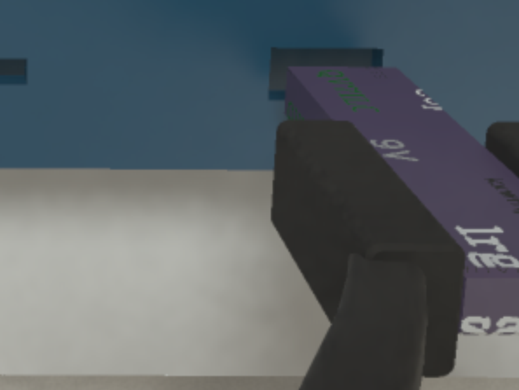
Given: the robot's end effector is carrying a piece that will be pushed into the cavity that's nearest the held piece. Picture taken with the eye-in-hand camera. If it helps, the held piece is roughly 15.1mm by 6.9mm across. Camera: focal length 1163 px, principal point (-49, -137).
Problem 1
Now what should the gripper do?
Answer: It's lined up and straight, so push it straight in.
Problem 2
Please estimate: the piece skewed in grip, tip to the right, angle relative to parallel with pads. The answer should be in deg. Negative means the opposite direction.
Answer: 0
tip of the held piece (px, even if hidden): (338, 88)
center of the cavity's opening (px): (325, 74)
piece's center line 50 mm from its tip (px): (512, 278)
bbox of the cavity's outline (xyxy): [267, 47, 383, 101]
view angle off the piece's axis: 28°
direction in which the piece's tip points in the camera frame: [-0.01, -0.18, 0.98]
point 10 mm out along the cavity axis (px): (349, 100)
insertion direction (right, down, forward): [-0.01, -0.18, 0.98]
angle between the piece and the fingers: 0°
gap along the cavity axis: 5.5 mm
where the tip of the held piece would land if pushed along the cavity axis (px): (325, 74)
